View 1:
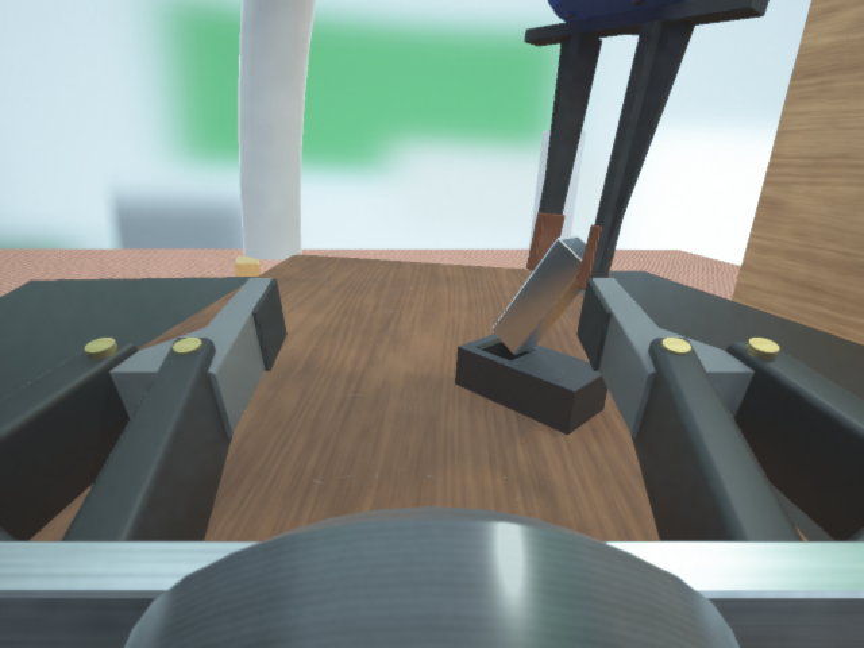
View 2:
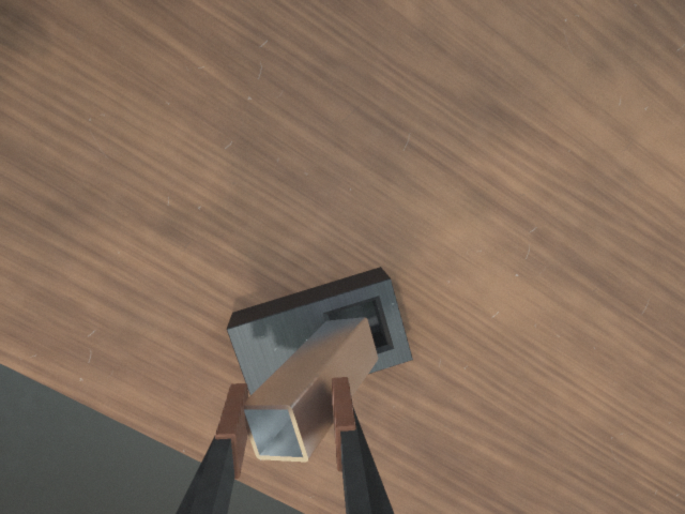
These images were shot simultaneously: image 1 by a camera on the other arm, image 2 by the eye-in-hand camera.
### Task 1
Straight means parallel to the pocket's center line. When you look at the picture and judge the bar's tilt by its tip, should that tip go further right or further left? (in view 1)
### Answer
The tip should go further right.
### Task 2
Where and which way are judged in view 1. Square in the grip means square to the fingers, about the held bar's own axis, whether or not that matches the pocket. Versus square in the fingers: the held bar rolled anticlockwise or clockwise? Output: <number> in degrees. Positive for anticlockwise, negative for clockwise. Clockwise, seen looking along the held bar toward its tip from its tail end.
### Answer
15
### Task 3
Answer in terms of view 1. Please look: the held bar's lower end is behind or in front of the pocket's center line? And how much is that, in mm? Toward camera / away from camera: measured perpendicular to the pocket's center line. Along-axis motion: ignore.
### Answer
In front, 2.4 mm
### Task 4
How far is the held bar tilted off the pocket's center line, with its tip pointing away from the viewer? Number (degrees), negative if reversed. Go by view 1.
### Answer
18
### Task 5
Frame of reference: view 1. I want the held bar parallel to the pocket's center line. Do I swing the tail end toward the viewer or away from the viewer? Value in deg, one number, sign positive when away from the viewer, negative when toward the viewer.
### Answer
18
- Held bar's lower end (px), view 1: [513, 337]
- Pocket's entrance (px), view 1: [505, 348]
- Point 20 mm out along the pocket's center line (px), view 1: [509, 315]
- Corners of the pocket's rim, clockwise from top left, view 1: [478, 347], [501, 338], [531, 349], [509, 359]
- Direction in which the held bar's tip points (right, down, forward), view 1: [-0.41, 0.68, 0.61]
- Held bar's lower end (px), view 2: [351, 340]
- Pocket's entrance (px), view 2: [358, 331]
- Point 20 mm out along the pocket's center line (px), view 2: [365, 348]
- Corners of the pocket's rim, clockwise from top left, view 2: [328, 316], [376, 301], [388, 346], [342, 360]
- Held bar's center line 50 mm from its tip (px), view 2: [294, 408]
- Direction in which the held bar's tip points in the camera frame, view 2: [0.40, -0.31, 0.86]
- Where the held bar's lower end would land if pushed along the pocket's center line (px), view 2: [349, 334]
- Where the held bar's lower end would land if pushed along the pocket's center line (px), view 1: [511, 350]
